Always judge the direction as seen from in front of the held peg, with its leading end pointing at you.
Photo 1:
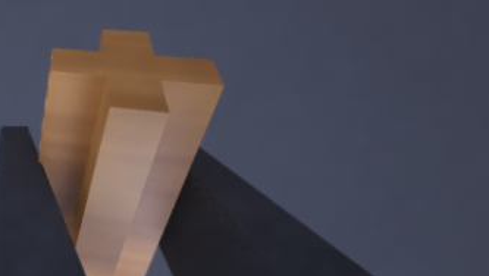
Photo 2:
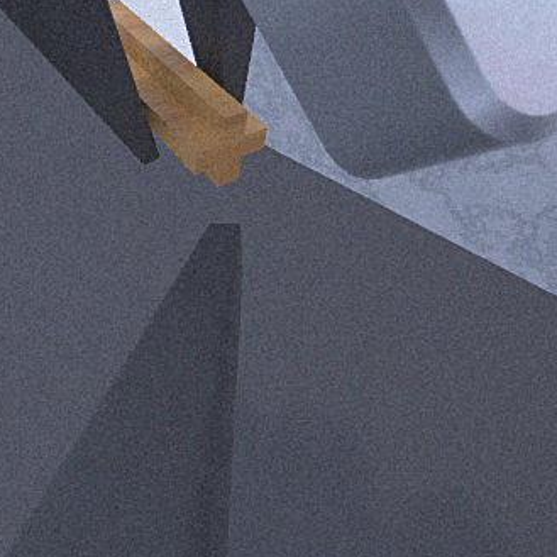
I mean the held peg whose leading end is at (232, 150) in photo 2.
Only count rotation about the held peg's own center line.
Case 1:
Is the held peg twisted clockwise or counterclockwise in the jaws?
Clockwise
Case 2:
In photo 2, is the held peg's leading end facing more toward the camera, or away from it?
Toward
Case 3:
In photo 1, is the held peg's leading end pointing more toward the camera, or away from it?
Toward
